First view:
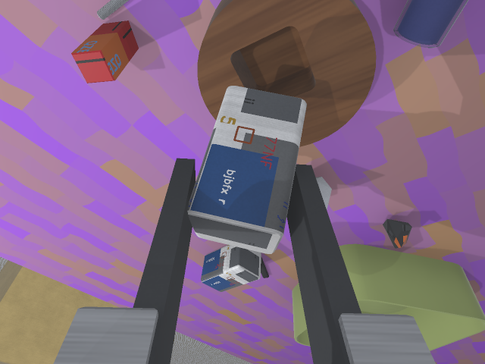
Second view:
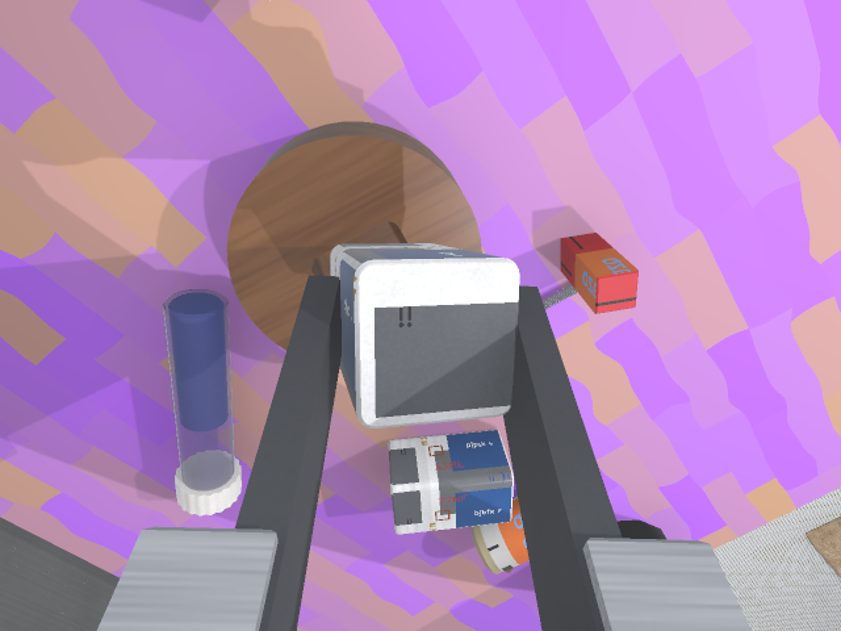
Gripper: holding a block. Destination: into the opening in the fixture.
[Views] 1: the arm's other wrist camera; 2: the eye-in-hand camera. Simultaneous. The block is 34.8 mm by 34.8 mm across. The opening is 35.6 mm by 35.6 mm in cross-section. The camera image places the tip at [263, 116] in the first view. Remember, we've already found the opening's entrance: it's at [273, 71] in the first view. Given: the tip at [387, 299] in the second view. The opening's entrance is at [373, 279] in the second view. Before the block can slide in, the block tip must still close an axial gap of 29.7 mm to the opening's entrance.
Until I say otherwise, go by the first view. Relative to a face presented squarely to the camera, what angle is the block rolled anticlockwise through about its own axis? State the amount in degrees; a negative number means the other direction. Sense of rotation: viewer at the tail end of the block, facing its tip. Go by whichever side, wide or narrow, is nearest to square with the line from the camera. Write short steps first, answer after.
Across its tip, its midline runs from [229, 109] to [298, 123]
Square to the camera, that would run from [229, 107] to [298, 124]
So it's rolled about 4° anticlockwise
Answer: 4
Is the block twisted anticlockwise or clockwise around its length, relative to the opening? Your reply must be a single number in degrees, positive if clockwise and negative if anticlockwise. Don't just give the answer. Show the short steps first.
Across its tip, its midline runs from [229, 109] to [298, 123]
Matched to the opening, that would run from [234, 121] to [297, 110]
So it's rolled about 30° clockwise
Answer: 30
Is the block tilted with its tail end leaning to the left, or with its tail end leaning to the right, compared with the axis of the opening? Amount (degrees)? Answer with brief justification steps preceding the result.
Tip at [263, 116]
50 mm back along its center line: [238, 215]
If it were straight, that would be at [261, 197]
The difference has a component of 23.9 px to the left
At about 2.67 px/mm, that's 23.9 / 2.67 = 9.0 mm
Its tail end leans asin(9.0 / 50) = 10° that way, so its tip points to the right
Answer: left, 10°
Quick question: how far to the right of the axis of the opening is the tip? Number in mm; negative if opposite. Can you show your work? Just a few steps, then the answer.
Tip at [263, 116], opening at [273, 71]
Gap along the axis ≈ 29.7 mm
Pushed straight in, it lands at [265, 84]
Its miss has a component of 8.7 px to the left
Scale that way ≈ 1.91 px/mm
Offset = 8.7 / 1.91 = 4.6 mm
Answer: -4.6
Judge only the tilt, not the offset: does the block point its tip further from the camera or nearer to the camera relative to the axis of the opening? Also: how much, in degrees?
nearer, 17°
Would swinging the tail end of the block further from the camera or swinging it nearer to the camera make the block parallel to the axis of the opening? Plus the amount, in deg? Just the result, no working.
nearer, 17°
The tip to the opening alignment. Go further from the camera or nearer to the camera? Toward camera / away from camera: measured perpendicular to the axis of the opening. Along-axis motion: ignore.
nearer
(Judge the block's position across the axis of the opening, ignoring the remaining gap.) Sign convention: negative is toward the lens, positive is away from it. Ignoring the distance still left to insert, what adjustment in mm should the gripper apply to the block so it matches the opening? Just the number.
-7.0
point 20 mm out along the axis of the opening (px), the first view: [274, 91]
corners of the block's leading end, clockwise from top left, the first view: [228, 84], [306, 99], [292, 142], [230, 129]
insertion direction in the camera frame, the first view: [0.07, -0.72, 0.69]
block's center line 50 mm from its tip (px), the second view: [429, 334]
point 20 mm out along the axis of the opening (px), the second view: [374, 305]
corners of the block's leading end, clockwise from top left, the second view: [332, 246], [438, 245], [436, 347], [335, 353]
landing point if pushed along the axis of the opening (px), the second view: [384, 261]
